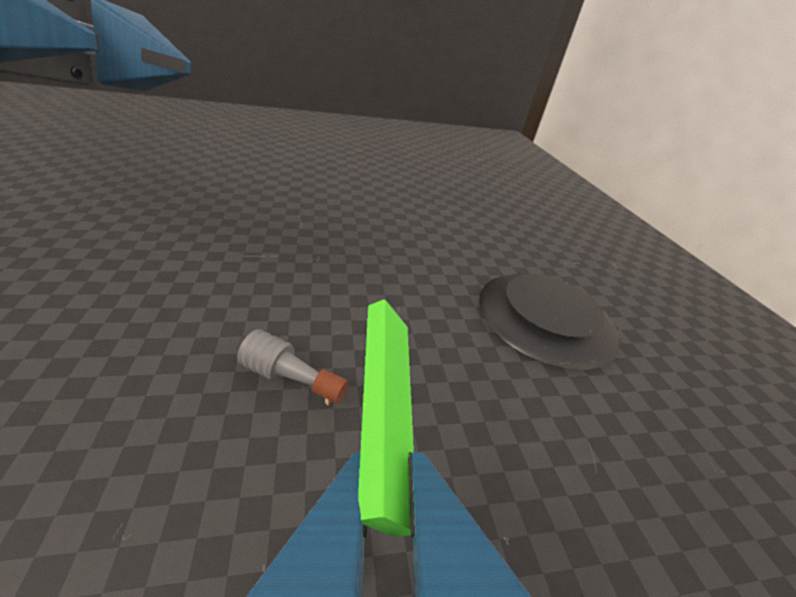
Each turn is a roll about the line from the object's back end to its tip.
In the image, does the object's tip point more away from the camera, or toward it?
away
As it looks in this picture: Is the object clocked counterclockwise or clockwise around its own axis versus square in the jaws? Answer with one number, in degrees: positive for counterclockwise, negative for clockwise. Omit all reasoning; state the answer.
29
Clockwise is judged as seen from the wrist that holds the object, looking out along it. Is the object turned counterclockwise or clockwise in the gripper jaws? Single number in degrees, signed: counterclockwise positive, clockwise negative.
29
